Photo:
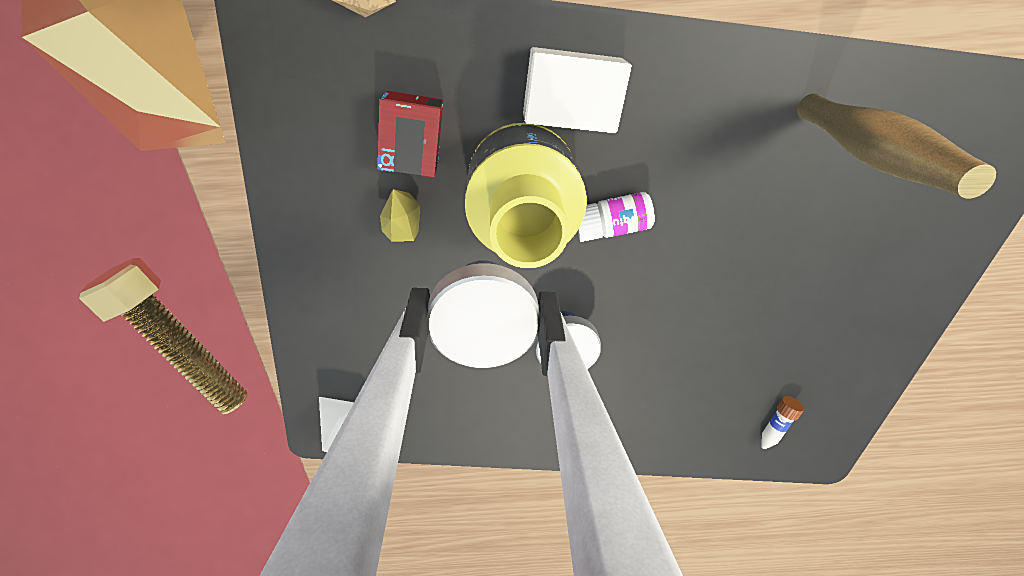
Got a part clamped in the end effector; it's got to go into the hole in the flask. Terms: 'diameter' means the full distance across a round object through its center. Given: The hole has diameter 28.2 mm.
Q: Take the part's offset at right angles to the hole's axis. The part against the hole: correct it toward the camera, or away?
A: toward the camera
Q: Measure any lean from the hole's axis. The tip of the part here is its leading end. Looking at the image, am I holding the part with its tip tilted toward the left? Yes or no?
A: Yes
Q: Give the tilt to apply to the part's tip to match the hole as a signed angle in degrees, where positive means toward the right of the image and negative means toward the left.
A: +1.9°
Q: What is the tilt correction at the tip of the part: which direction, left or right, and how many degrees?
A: Right, 1.9°
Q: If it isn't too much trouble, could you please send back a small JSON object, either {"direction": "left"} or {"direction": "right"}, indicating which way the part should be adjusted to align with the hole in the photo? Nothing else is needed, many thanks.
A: {"direction": "right"}
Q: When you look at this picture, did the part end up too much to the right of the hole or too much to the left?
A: left
